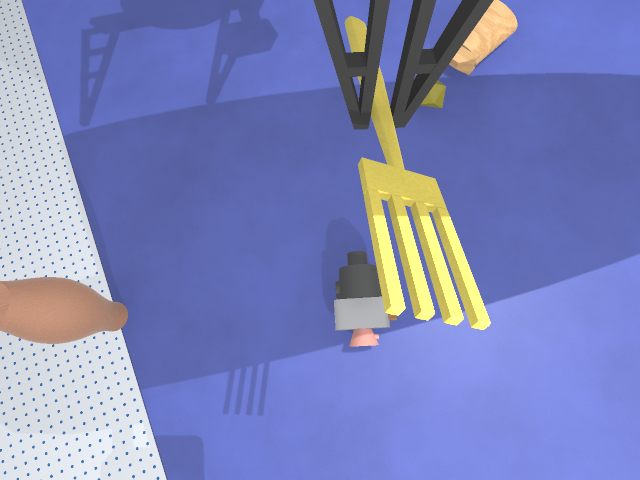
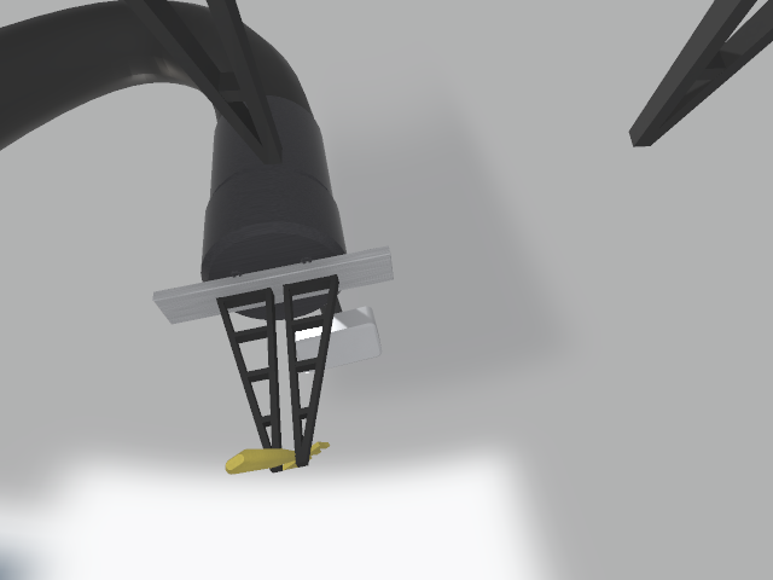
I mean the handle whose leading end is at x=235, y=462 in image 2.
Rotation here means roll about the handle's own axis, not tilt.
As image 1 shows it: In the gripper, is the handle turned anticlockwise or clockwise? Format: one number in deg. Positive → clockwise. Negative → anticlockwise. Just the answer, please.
22
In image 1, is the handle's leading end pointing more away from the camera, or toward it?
away
